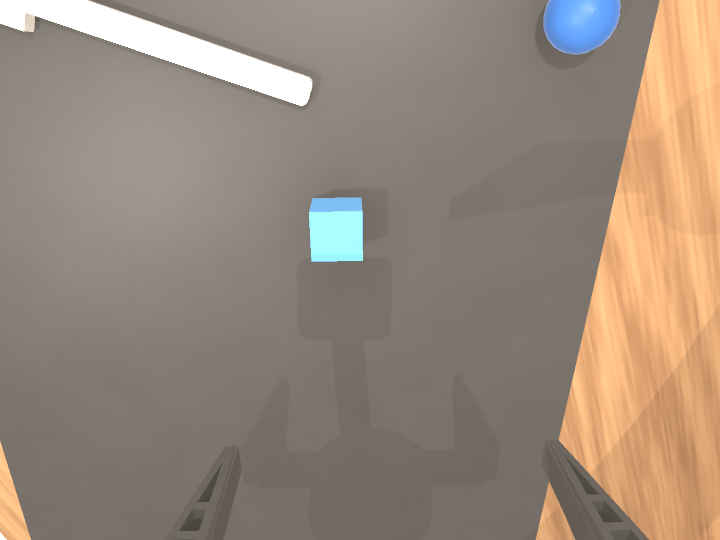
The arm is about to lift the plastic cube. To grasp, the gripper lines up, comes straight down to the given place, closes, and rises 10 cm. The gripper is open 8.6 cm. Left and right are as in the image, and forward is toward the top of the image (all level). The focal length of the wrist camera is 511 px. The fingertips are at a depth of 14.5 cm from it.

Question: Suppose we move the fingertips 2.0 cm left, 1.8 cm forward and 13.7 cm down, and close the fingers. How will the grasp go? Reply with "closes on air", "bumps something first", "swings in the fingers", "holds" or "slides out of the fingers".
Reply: holds

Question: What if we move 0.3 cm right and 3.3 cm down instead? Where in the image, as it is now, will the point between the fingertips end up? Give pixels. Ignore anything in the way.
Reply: (393, 385)

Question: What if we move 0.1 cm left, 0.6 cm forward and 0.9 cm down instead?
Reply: (387, 418)
